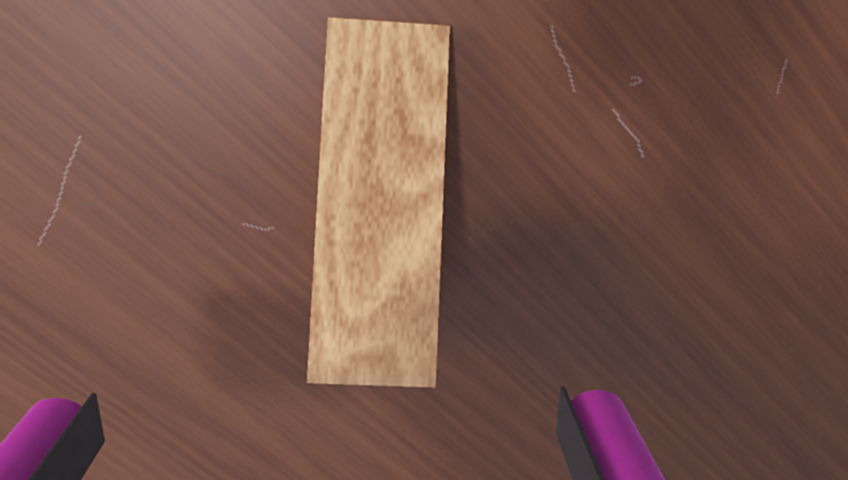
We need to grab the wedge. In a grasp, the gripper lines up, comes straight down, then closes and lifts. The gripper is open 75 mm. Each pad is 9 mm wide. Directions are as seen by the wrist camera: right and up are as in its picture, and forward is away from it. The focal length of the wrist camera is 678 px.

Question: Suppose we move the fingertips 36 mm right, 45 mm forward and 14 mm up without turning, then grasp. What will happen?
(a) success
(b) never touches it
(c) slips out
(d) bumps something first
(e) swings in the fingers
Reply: d
